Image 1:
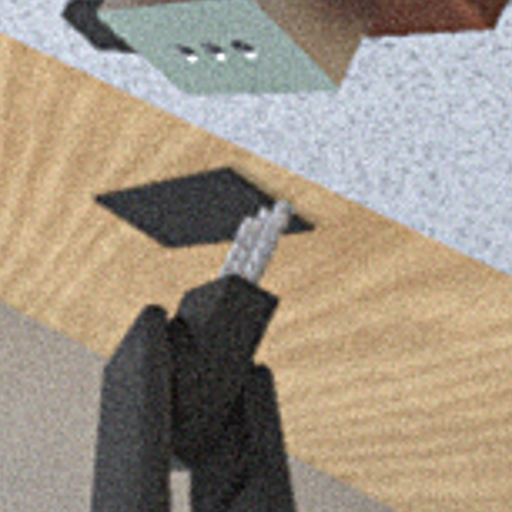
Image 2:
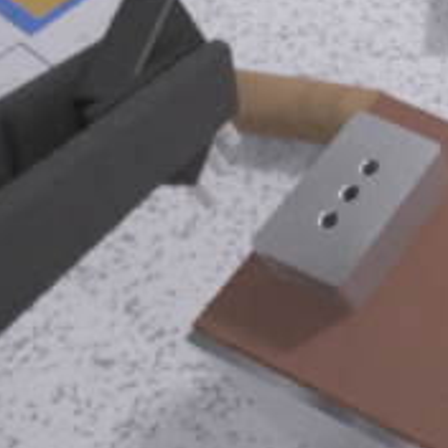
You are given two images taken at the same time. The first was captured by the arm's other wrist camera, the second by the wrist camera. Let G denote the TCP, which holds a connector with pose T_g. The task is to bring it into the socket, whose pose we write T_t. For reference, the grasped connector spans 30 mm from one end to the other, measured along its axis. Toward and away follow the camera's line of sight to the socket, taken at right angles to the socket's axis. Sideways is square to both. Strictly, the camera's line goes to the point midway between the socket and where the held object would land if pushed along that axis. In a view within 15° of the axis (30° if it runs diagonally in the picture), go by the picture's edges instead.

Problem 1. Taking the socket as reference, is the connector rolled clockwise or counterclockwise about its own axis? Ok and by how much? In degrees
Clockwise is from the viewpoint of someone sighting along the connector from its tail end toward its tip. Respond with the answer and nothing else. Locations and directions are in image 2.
counterclockwise, 25°
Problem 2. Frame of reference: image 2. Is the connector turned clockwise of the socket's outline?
No.
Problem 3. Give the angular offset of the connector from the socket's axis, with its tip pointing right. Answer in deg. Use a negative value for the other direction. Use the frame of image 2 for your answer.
0
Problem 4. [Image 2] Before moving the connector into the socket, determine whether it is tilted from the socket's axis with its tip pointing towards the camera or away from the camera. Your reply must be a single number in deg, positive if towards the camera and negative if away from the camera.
+1
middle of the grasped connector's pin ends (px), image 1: (269, 213)
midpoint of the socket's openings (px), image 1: (213, 50)
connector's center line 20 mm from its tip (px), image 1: (193, 374)
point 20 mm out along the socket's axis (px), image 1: (136, 202)
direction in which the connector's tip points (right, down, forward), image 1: [0.42, -0.89, 0.16]
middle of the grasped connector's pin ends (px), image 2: (222, 170)
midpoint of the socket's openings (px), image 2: (349, 192)
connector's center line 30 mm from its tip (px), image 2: (125, 44)
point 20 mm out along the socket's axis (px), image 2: (313, 126)
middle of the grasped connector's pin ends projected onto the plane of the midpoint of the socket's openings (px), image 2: (257, 216)
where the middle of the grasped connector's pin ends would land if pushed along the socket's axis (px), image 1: (324, 101)
